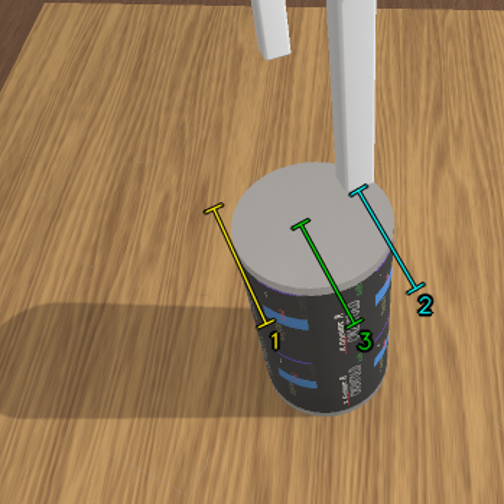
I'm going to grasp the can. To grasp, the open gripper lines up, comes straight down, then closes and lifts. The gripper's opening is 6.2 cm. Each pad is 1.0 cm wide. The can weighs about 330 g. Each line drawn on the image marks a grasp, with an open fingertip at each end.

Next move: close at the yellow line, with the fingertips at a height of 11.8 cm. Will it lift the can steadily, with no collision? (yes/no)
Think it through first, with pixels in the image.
Open fingertips: (213, 208) and (266, 323)
Way in: clear.
The fingers overlap it by 0.4 cm from their tips.
They meet a corner or a slope.
That's too steep for friction to hold.
Answer: no
